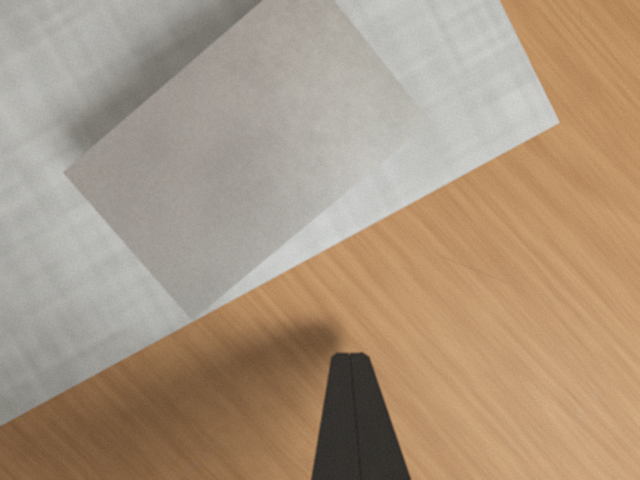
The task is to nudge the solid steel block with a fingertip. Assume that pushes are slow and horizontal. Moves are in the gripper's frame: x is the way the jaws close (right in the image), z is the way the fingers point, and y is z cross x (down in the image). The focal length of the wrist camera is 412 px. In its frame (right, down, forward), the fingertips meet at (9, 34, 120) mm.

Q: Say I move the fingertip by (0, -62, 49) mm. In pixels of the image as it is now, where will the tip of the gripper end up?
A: (350, 81)

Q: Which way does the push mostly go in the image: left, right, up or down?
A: up

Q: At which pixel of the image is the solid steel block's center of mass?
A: (255, 155)

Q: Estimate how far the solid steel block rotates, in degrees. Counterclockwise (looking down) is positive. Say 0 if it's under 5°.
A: 30
